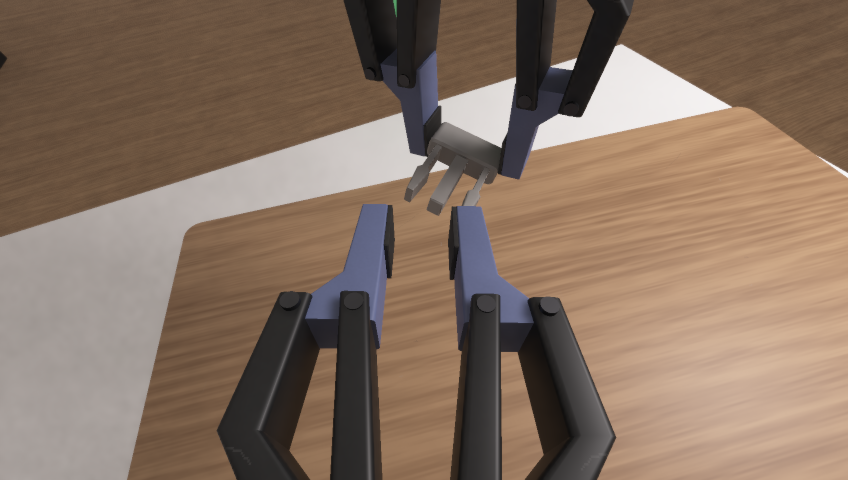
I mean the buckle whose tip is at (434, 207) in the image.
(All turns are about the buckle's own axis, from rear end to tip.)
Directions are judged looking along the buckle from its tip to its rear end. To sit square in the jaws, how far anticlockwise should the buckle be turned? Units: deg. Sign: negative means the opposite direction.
16
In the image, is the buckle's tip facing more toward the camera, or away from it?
toward
